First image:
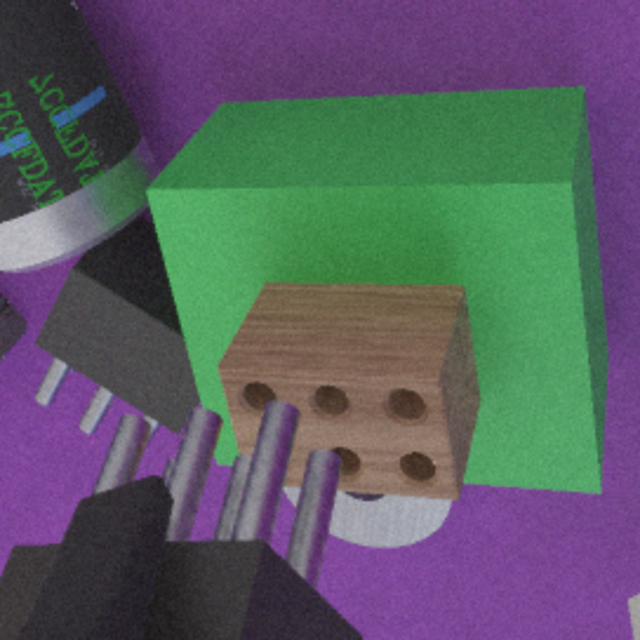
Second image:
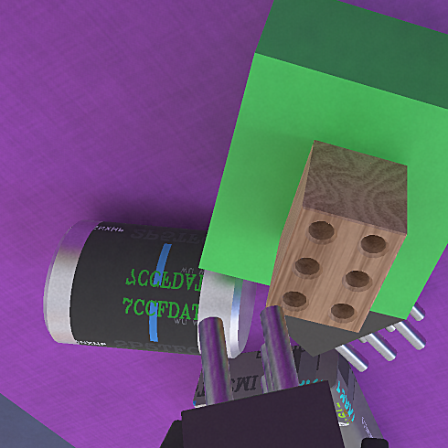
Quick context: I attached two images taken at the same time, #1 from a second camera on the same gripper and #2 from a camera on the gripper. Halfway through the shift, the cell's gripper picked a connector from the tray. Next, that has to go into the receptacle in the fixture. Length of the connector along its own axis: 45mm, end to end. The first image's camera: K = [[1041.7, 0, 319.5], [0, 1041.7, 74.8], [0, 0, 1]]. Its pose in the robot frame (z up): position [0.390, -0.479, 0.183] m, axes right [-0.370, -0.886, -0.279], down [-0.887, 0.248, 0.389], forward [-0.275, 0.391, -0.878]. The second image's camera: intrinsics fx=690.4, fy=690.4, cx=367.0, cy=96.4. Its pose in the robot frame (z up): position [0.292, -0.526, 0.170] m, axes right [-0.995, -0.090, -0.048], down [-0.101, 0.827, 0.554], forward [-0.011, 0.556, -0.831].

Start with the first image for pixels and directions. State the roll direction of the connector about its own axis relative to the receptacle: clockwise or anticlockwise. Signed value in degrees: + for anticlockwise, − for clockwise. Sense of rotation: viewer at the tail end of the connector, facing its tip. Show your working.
Across its tip, its midline runs from (149, 446) to (315, 434)
Matched to the receptacle, that would run from (140, 435) to (323, 446)
So it's rolled about 13° anticlockwise
Final answer: 13

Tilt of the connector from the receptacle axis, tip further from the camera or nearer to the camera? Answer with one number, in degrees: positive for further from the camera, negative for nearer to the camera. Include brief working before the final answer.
If it were straight, the connector would be seen about 48° from end-on
It's seen about 64° from end-on
Its tail end leans 64 - 48 = 16° further from the camera, so its tip points nearer to the camera
Final answer: -16

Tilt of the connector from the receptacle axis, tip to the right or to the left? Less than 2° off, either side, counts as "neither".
left

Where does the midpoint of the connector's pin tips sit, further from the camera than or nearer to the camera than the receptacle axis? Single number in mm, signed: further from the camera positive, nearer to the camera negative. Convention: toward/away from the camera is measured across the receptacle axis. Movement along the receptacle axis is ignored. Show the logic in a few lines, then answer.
The first image: tip at (229, 440), receptacle at (336, 434)
The second image: tip at (242, 352), receptacle at (332, 275)
Let g be the gap along the axis, d the offset away from the first image's camera, and s the offset to the right in the first image
s ≈ -13.9 mm
In the first image it looks 6.3 mm out along the axis: 0.71 g + 0.71 d + 0.04 s = 6.3
In the second image it looks -16.6 mm across the axis (right is positive): 0.76 d + 0.65 s = -16.6
Solving: g = 19.6 mm, d = -10.0 mm
Final answer: -10.0

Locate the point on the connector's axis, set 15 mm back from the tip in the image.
(197, 550)

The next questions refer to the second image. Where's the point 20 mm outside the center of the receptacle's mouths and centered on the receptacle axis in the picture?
(323, 349)

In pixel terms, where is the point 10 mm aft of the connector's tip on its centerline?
(249, 397)

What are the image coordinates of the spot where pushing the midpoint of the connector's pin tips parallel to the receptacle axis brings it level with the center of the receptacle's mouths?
(259, 279)

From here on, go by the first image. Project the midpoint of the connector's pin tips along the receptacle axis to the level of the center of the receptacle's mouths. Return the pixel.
(274, 350)

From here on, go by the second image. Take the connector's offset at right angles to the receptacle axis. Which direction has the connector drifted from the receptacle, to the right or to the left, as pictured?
It has drifted to the left.

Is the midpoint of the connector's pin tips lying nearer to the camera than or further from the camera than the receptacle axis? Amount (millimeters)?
further, 5.2 mm

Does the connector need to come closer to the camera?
Yes.
